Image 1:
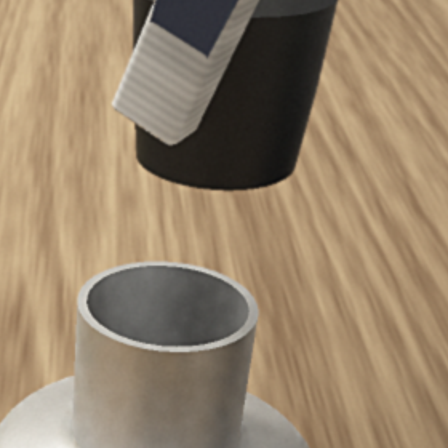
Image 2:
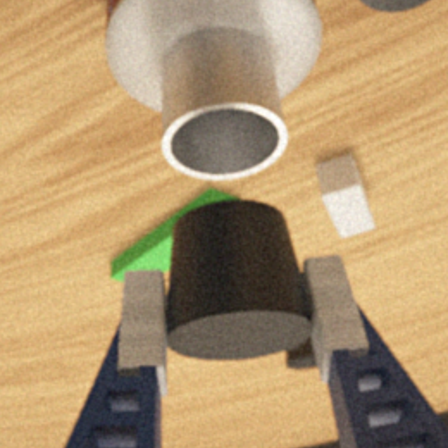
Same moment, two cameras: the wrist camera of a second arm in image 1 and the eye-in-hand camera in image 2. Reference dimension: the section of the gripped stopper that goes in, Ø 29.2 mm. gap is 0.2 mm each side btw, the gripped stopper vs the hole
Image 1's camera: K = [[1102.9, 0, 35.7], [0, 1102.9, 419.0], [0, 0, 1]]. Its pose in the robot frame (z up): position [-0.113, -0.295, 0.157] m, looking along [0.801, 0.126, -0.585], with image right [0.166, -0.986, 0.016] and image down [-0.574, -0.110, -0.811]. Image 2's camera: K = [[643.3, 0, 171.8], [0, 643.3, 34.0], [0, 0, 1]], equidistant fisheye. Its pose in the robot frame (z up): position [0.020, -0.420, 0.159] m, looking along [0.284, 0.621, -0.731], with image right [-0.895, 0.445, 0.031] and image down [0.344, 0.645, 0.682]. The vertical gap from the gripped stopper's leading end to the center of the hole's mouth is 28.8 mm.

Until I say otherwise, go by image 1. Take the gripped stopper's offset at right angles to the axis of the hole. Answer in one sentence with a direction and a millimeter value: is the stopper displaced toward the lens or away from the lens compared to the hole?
It is displaced 1 mm toward the lens.

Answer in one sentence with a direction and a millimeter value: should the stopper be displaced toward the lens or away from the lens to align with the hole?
It should be displaced 1 mm away from the lens.

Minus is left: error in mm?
5 mm

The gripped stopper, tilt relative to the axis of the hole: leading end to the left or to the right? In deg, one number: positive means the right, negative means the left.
0.0
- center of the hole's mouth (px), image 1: (167, 303)
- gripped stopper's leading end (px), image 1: (215, 157)
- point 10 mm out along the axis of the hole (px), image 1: (172, 254)
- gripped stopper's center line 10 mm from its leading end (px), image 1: (222, 98)
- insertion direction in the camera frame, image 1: [-0.02, 0.81, 0.58]
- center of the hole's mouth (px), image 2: (225, 144)
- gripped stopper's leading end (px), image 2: (229, 229)
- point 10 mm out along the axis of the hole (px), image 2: (228, 175)
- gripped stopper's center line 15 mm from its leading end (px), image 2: (235, 287)
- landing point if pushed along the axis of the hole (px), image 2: (220, 131)
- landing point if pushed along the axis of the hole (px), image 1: (197, 309)

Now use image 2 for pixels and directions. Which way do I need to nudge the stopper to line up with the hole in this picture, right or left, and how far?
Right, 1 mm
